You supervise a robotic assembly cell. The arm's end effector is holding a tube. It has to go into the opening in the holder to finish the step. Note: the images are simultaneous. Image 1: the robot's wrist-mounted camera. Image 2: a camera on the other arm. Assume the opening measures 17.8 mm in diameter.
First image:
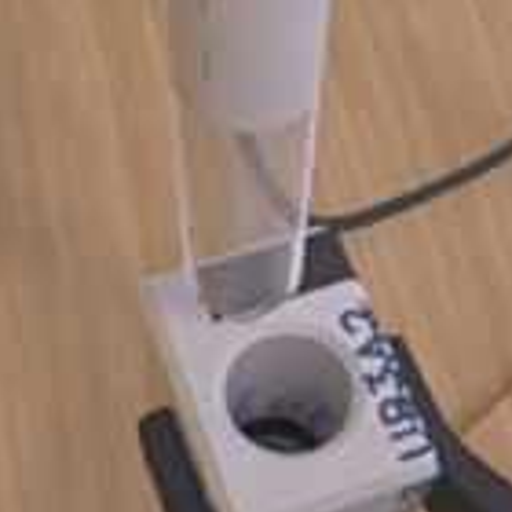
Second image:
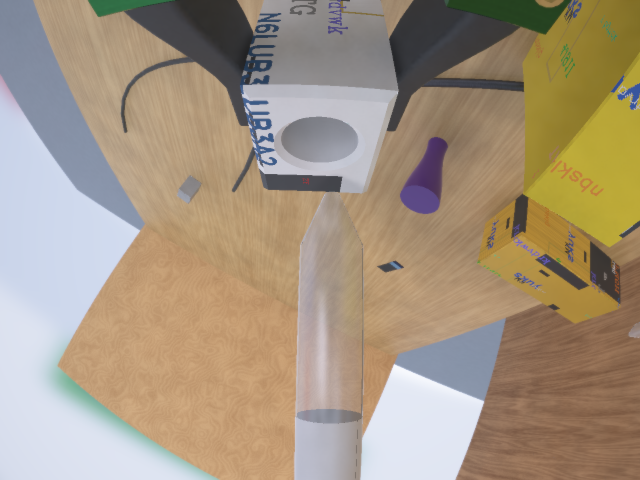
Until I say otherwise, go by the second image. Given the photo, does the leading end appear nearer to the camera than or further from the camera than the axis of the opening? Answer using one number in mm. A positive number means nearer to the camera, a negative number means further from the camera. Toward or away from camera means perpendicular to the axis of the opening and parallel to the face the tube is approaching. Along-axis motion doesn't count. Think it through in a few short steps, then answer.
The second image: leading end at (332, 194), opening at (319, 146)
The first image: leading end at (241, 313), opening at (289, 389)
Let g be the gap along the axis, d the offset away from the second image's camera, and s the offset to the right in the second image
s ≈ 3.2 mm
In the second image it looks 11.5 mm out along the axis: 0.8 g + 0.59 d - 0.02 s = 11.5
In the first image it looks -8.2 mm across the axis (right is positive): -0.55 d - 0.84 s = -8.2
Solving: g = 7.1 mm, d = 10.0 mm
=> -10.0
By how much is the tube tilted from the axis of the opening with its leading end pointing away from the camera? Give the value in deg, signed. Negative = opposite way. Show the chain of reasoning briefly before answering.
If it were straight, the tube would be seen about 62° from end-on
It's seen about 65° from end-on
Its rear end leans 65 - 62 = 3° further from the camera, so its leading end points nearer to the camera
=> -3
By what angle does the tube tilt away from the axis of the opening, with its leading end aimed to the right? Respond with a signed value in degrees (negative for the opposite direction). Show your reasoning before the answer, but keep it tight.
Leading end at (332, 194)
50 mm back along its center line: (329, 409)
If it were straight, that would be at (327, 411)
The difference has a component of 1.5 px to the right
At about 4.7 px/mm, that's 1.5 / 4.7 = 0.3 mm
Its rear end leans asin(0.3 / 50) = 0° that way
=> 0
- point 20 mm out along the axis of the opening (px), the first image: (301, 331)
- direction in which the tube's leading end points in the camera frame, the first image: [-0.02, 0.49, 0.87]
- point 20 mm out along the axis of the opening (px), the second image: (316, 227)
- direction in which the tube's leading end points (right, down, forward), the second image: [0.02, -0.95, 0.30]
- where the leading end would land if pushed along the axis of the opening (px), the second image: (332, 170)
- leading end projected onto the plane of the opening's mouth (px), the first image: (239, 333)
